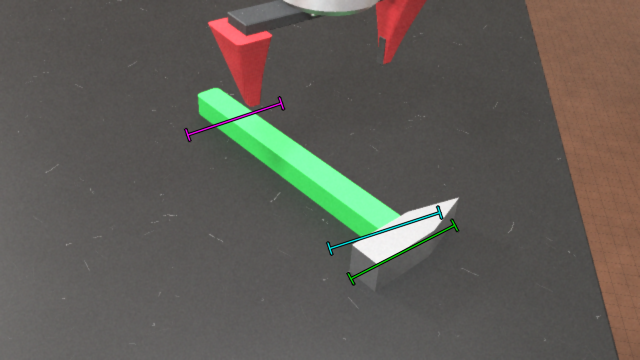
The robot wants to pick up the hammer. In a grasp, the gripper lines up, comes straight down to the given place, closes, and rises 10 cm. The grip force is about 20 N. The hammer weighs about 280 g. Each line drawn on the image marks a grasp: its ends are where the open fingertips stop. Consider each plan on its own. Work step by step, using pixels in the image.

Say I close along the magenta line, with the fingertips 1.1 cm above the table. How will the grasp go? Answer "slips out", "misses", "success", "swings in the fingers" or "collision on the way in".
Open fingertips: [187, 134] and [281, 103]
Way in: clear.
The fingers overlap it by 0.5 cm from their tips.
Width at the pads: 1.9 cm
Once gripped, the pads press on it about 5° from head-on.
Weight: about 280 g
Center of mass: [385, 230], 16.0 cm horizontally from the middle of where it's gripped
That's more twist than the pads can resist.
Answer: swings in the fingers

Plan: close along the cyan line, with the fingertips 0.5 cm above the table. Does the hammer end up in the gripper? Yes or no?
Open fingertips: [329, 248] and [439, 212]
Way in: clear.
The fingers overlap it by 1.1 cm from their tips.
Width at the pads: 2.0 cm
Once gripped, the pads press on it about 10° from head-on.
Weight: about 280 g
Center of mass: [385, 230], 0.5 cm horizontally from the middle of where it's gripped
The pads can hold that.
Answer: Yes
